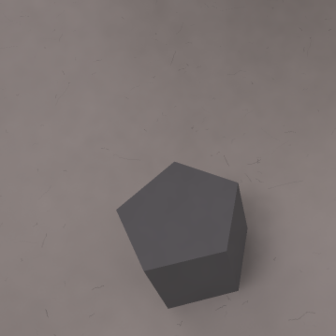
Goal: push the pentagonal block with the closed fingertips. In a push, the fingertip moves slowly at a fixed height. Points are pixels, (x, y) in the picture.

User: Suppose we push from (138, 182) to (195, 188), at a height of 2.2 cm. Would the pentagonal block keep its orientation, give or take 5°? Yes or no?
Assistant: No
